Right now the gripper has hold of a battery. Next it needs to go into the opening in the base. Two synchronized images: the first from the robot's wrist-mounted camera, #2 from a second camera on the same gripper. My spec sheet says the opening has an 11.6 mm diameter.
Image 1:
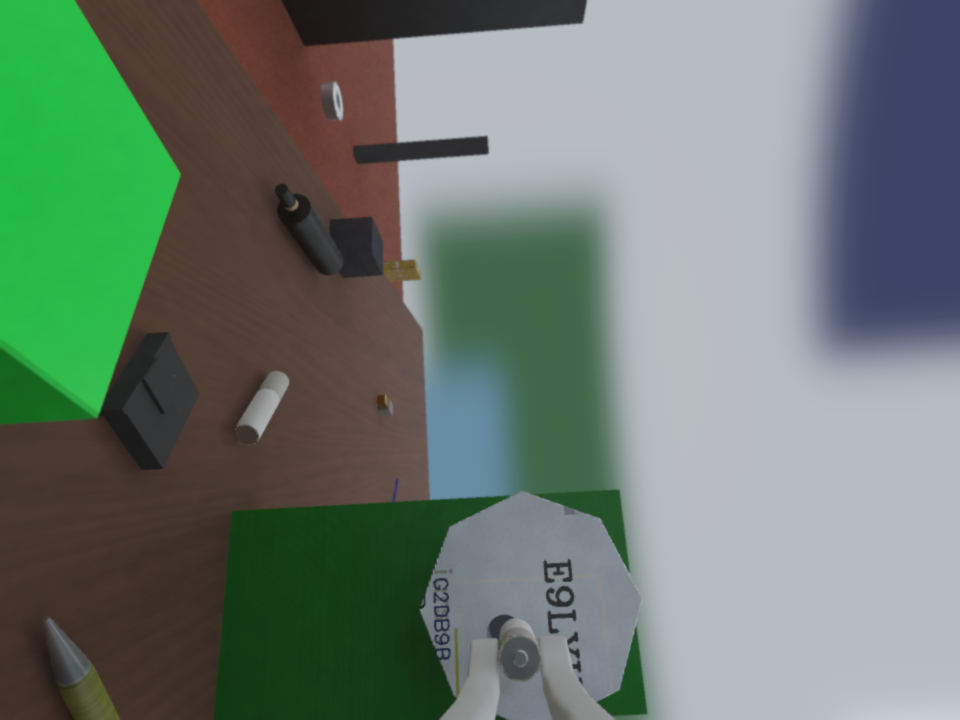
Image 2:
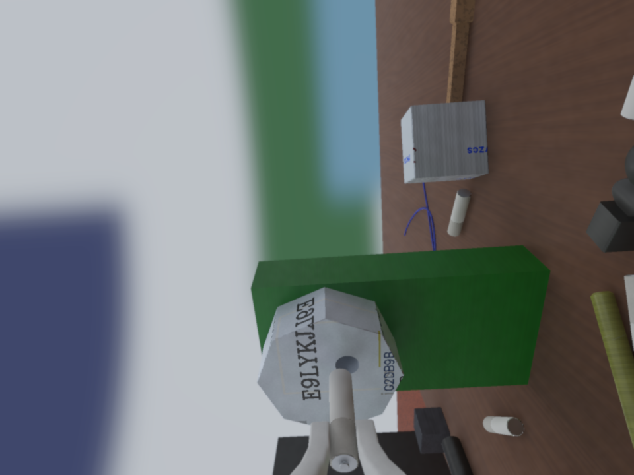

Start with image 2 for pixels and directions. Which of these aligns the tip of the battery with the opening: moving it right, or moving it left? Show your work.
Leading end at (340, 376), opening at (347, 365)
Gap along the axis ≈ 7.6 mm
Pushed straight in, it lands at (339, 365)
Its miss has a component of 7.7 px left
Scale that way ≈ 2.06 px/mm
Offset = 7.7 / 2.06 = 3.7 mm
Final answer: Right
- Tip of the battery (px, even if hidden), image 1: (516, 636)
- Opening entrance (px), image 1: (504, 633)
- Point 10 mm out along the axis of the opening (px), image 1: (504, 637)
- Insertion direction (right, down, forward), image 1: [0.05, 0.33, 0.94]
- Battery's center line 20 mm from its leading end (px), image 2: (341, 411)
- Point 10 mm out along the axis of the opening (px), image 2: (348, 380)
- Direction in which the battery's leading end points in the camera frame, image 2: [0.02, -0.40, 0.91]
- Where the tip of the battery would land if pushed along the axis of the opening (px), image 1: (516, 634)
